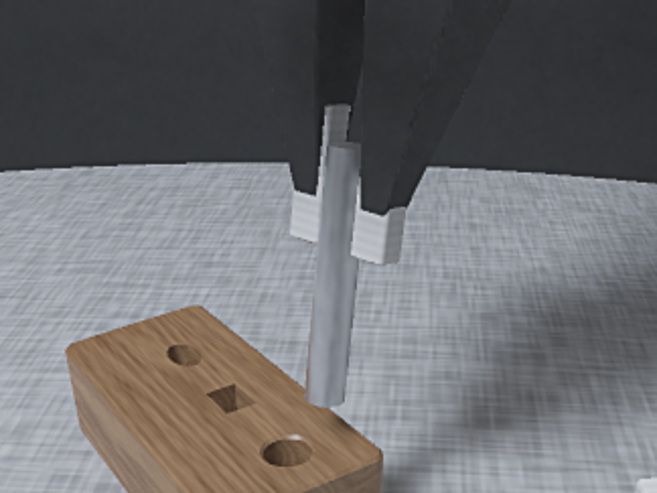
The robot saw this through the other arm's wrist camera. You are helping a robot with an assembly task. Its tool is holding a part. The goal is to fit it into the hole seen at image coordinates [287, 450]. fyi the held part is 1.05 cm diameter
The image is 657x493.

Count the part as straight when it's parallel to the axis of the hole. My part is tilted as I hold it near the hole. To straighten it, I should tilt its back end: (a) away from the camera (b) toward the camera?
b

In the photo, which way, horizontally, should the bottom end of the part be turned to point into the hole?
Right

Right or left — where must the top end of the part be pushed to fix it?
It must be pushed to the left.

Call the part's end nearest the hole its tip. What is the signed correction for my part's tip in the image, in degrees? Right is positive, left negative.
5.9°

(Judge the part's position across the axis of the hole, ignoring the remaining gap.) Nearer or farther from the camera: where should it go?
nearer

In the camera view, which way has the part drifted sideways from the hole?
To the right

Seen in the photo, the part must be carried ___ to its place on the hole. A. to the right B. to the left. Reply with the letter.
B
